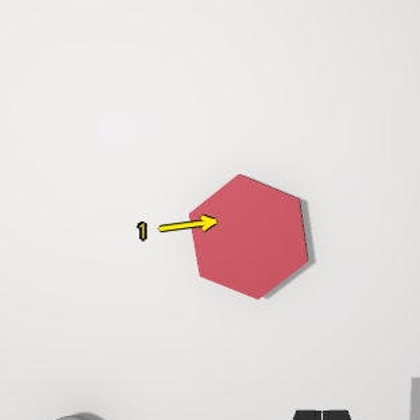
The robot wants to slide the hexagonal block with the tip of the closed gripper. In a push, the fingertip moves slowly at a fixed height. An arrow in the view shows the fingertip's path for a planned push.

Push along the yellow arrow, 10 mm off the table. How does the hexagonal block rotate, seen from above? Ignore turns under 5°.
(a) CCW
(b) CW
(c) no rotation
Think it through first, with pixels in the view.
The push goes from (160, 228) to (213, 221).
In the view, it goes mostly right.
The center of mass is at (250, 237).
The push's line passes above the center of mass.
Pushing right, above the center of mass, turns it clockwise.
Answer: b
